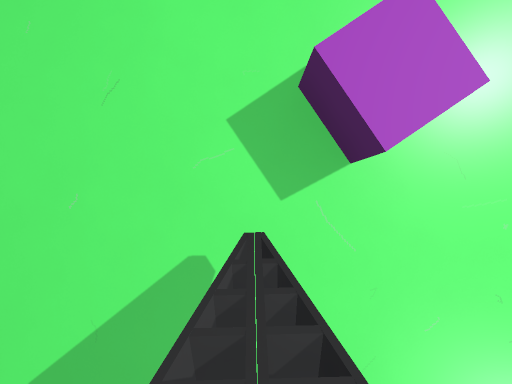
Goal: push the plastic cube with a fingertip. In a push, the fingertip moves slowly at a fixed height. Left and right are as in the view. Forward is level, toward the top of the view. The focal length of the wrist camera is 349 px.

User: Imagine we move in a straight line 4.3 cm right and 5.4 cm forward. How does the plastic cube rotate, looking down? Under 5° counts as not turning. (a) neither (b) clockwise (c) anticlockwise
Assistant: a
